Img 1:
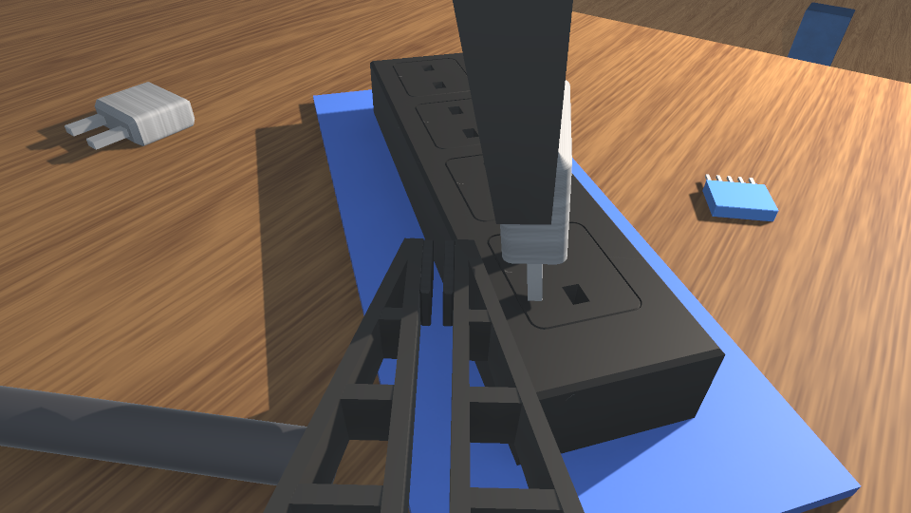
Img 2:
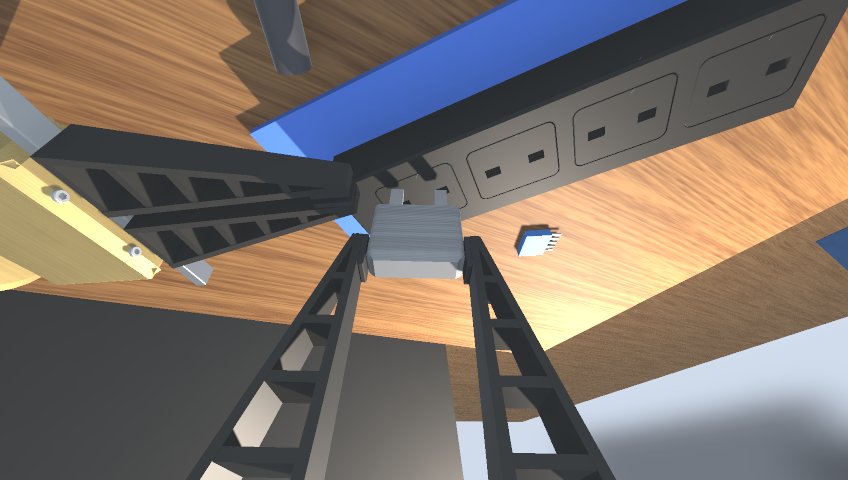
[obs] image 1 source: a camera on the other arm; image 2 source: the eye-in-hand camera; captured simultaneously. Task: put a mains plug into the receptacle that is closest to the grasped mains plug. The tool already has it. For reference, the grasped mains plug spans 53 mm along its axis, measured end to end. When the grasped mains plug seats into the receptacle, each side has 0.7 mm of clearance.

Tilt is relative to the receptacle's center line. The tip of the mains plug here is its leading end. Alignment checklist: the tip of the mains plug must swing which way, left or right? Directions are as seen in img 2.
left
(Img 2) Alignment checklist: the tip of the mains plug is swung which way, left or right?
right
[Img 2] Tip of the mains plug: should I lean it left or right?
Left.
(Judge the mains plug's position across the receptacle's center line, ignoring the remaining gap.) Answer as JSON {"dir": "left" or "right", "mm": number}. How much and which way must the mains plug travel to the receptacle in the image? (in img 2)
{"dir": "right", "mm": 2}
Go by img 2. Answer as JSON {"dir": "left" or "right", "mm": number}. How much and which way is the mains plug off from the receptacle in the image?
{"dir": "left", "mm": 2}
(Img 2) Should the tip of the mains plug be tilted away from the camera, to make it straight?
No
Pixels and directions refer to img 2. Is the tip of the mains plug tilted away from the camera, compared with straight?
Yes
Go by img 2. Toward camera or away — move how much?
8 mm away from the camera.
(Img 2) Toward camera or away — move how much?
8 mm away from the camera.
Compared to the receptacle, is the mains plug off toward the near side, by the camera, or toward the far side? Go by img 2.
Toward the near side, 8 mm.
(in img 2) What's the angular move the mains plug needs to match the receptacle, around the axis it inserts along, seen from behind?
24 degrees counterclockwise
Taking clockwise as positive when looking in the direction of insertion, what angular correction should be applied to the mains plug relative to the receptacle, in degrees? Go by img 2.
-24°
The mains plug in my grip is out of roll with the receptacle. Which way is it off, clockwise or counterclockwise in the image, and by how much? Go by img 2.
Clockwise, by 24°.
